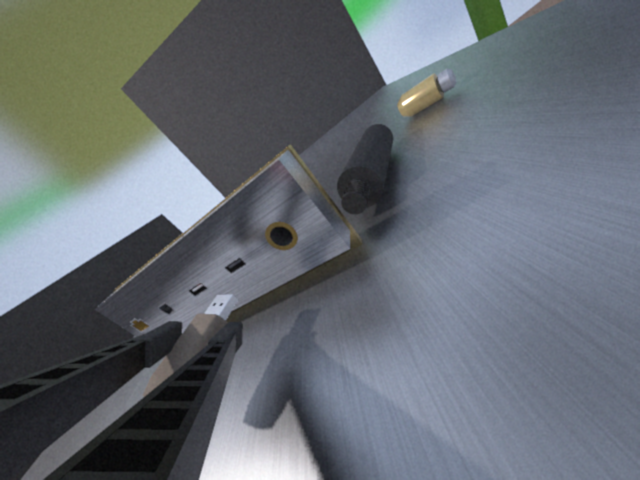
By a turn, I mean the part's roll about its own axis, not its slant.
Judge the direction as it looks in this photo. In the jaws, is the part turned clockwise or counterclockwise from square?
Counterclockwise

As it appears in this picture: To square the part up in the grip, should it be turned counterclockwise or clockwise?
Clockwise

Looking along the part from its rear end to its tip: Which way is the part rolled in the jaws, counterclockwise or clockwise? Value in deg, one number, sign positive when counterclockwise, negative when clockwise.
29.9

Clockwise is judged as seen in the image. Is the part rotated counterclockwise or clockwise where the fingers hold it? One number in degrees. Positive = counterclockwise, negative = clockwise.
29.9
